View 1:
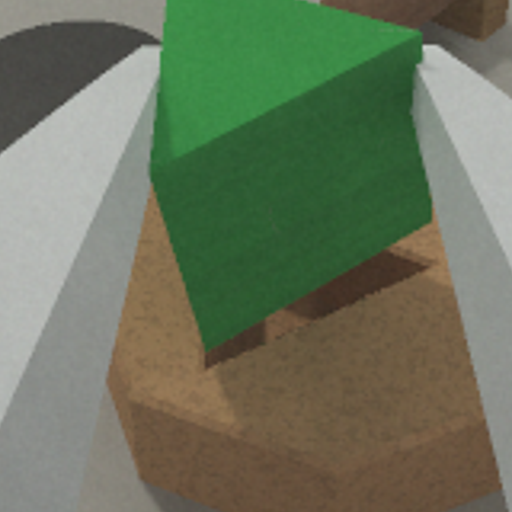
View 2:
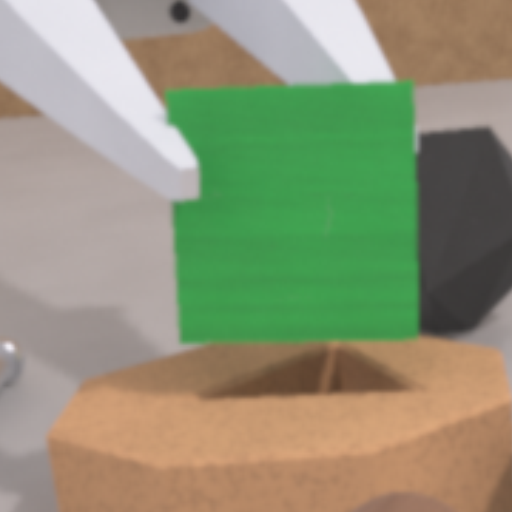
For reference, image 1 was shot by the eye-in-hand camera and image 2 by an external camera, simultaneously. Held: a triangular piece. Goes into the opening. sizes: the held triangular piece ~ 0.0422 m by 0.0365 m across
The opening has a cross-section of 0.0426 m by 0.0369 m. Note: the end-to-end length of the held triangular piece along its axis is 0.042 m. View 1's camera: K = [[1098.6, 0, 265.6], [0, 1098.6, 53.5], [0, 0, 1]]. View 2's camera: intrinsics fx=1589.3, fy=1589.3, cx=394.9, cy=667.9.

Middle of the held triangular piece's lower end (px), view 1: (283, 234)
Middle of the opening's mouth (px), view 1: (284, 264)
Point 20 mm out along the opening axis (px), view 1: (283, 173)
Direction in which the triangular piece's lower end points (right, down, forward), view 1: [0.14, 0.72, 0.68]
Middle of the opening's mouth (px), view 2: (314, 375)
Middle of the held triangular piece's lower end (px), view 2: (311, 337)
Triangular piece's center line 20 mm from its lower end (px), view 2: (307, 222)
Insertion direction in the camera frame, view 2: [0.08, 0.90, 0.42]
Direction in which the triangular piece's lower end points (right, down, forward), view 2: [0.02, 0.97, 0.26]
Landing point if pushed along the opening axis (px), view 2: (315, 375)
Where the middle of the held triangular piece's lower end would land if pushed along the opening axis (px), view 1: (284, 263)
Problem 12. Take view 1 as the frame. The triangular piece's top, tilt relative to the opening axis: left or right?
Left
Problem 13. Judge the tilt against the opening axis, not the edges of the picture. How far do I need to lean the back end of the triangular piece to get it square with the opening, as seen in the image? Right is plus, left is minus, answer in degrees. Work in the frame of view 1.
7°
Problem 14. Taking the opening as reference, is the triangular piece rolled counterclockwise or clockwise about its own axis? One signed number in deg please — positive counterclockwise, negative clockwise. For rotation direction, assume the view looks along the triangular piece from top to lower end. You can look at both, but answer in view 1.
0
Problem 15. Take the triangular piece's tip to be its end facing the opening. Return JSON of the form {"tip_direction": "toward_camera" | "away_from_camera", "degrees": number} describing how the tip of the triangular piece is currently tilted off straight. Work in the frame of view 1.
{"tip_direction": "away_from_camera", "degrees": 8}
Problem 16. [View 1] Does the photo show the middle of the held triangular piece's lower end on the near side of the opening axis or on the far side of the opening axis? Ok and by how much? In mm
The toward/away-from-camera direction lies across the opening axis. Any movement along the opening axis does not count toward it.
0 mm
